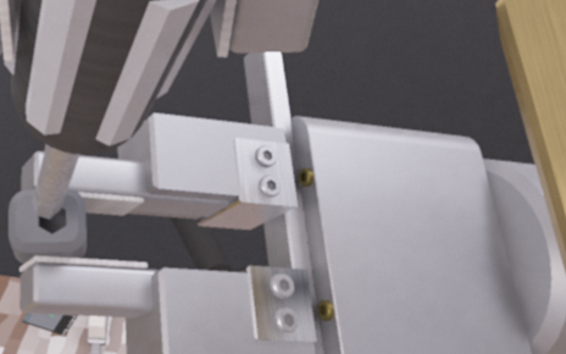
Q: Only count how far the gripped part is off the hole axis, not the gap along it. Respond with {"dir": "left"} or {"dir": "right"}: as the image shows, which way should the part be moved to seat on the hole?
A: {"dir": "right"}

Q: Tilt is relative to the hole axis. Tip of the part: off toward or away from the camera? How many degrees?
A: Away, 2°

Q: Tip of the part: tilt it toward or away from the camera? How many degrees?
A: Toward, 2°

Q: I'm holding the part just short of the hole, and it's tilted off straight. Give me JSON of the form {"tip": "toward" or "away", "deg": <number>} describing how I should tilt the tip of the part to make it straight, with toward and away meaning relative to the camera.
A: {"tip": "toward", "deg": 2}

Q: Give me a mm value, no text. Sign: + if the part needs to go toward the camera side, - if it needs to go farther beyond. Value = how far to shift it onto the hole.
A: 1.5

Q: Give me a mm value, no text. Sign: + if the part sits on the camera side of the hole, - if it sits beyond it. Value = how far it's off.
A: -1.5

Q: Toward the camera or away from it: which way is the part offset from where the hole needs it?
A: Away

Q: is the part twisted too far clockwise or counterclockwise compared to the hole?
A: counterclockwise

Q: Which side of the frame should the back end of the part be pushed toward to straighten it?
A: Left

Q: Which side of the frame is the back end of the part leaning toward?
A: Right

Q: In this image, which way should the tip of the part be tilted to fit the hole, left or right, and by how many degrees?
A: Right, 7 degrees
